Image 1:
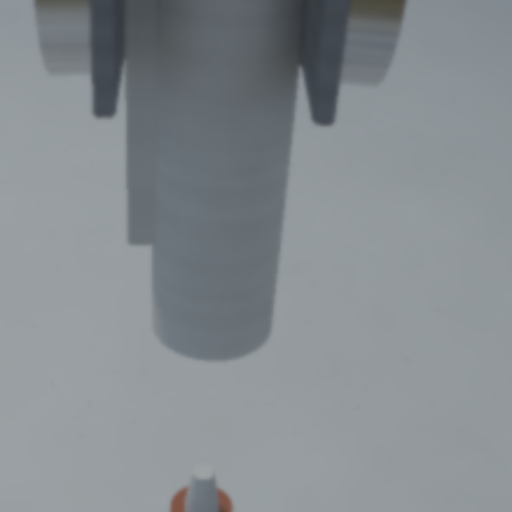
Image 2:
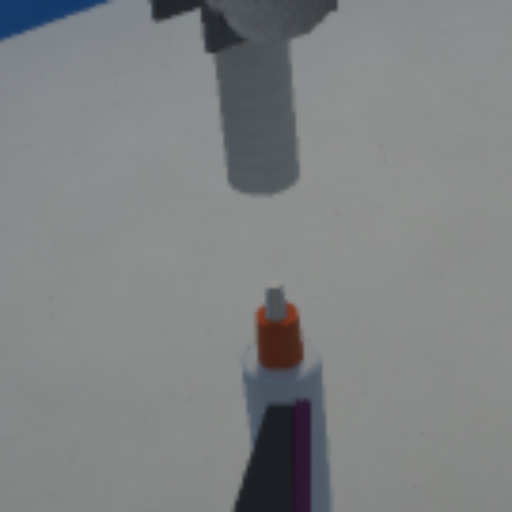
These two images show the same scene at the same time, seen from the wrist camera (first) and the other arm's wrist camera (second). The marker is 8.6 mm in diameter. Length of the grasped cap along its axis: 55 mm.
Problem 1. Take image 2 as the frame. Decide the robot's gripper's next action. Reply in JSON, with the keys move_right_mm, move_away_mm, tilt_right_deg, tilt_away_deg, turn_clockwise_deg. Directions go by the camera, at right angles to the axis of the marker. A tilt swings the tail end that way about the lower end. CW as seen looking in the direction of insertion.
{"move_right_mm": 0.0, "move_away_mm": 0.0, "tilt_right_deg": 0, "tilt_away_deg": 0, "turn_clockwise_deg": 0}

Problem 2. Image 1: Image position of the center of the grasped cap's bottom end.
(211, 324)

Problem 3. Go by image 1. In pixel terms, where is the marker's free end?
(203, 471)

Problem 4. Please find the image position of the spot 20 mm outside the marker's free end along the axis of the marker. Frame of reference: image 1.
(210, 341)

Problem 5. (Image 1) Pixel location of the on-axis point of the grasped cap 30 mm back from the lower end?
(226, 55)

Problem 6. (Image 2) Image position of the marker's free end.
(274, 284)

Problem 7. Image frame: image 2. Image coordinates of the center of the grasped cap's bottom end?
(263, 177)

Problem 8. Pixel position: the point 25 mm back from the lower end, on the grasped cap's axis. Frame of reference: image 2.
(251, 43)

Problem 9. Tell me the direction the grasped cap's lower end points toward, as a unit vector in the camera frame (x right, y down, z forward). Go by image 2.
[0.07, 0.90, 0.44]

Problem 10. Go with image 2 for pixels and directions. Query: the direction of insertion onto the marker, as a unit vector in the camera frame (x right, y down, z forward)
[0.07, 0.90, 0.44]

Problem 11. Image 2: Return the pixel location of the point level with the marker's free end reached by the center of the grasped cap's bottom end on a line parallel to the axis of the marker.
(274, 284)

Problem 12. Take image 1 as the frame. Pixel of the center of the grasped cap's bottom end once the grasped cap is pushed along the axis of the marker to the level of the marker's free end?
(203, 471)
